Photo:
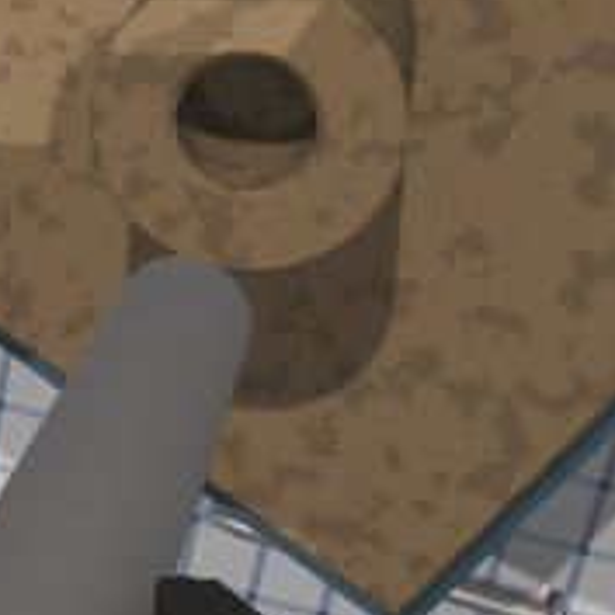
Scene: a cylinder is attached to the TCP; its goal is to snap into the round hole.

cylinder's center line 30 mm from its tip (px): (99, 505)
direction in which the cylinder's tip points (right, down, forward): [0.27, -0.25, 0.93]
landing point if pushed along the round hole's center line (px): (229, 182)

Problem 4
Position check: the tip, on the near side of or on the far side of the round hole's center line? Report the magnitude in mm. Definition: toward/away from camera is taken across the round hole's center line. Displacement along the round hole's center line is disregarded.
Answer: far side, 4.5 mm

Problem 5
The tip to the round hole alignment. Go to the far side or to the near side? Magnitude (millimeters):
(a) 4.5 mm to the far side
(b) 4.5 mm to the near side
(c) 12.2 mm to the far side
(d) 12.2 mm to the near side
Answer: b
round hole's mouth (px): (244, 127)

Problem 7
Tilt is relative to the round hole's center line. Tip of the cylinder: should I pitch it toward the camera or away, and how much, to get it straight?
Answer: Toward, 6°

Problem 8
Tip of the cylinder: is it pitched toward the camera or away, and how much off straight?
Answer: Away, 6°
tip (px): (181, 322)
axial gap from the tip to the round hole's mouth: 26.5 mm
